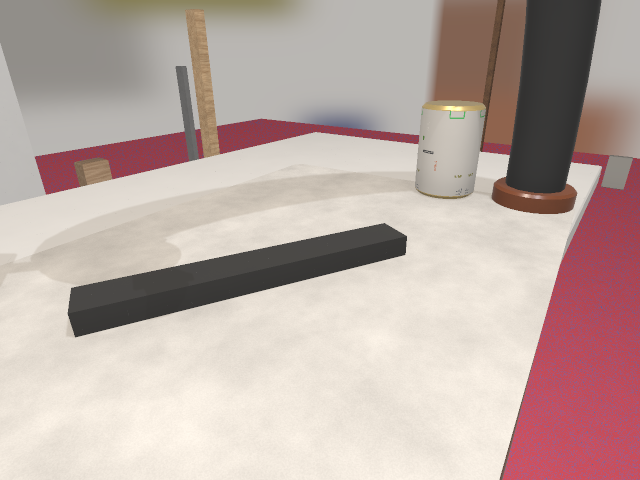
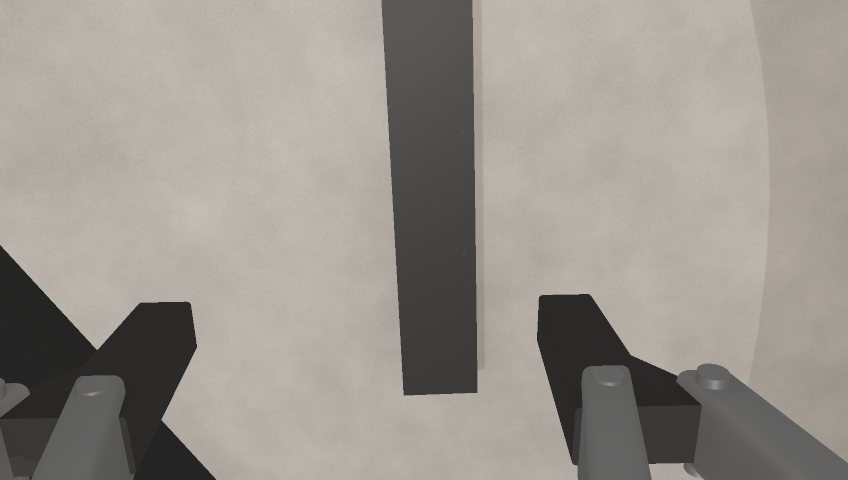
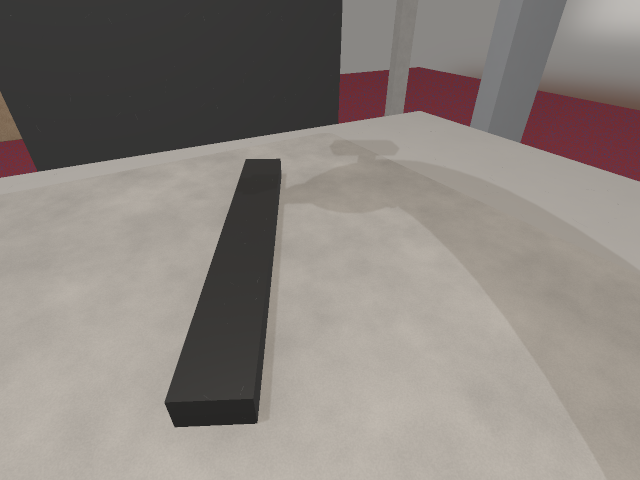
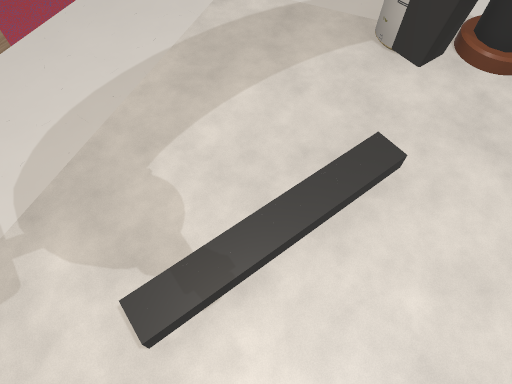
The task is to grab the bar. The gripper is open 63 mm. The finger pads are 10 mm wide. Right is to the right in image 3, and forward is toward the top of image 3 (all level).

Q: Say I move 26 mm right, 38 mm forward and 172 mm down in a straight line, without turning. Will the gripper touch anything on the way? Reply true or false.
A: false
